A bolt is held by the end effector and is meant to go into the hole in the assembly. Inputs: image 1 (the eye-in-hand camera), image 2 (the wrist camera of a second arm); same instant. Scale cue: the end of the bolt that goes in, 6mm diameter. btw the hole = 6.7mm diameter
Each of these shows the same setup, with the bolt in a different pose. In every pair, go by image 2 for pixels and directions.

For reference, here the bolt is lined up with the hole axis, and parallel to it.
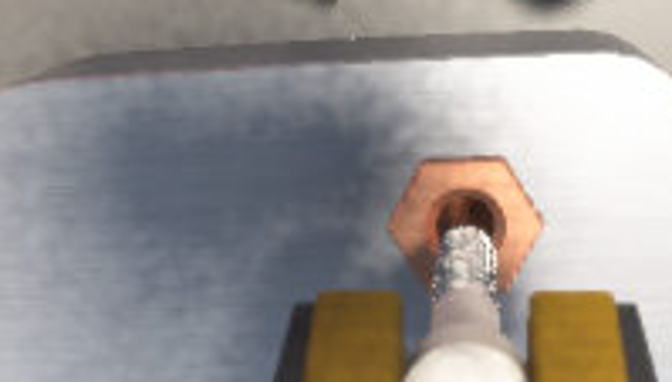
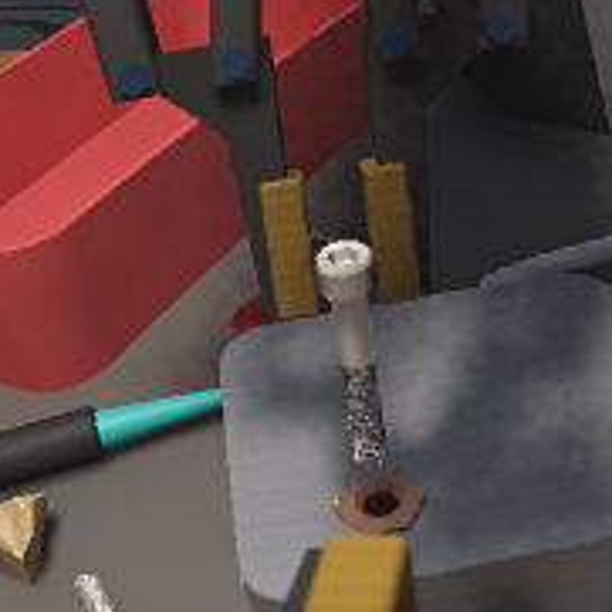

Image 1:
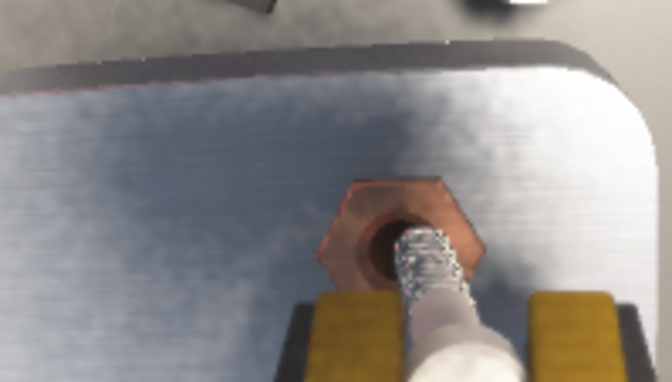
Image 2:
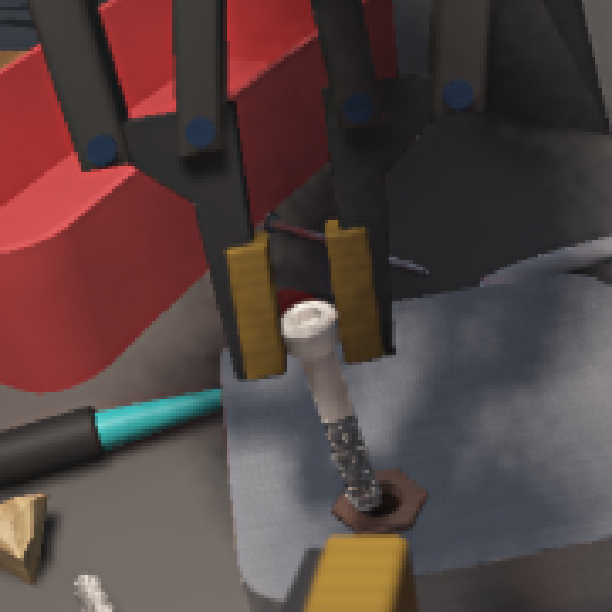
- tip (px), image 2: (365, 499)
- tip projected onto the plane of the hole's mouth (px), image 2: (366, 502)

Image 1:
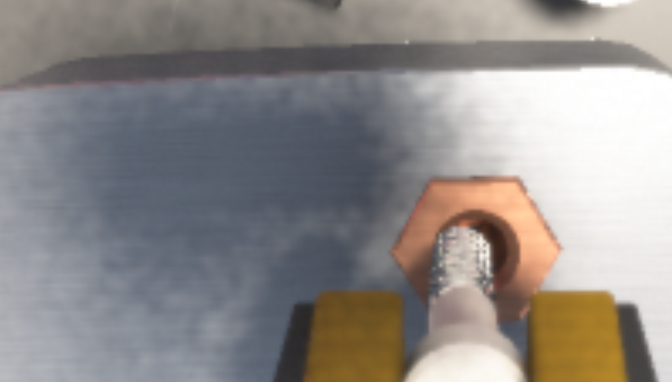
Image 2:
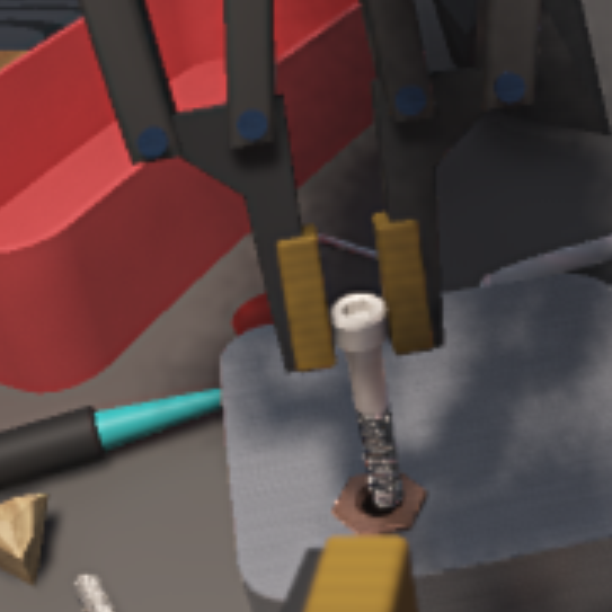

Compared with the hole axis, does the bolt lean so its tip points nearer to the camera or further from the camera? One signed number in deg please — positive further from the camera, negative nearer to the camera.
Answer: 0
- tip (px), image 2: (387, 496)
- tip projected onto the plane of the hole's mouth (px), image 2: (388, 497)
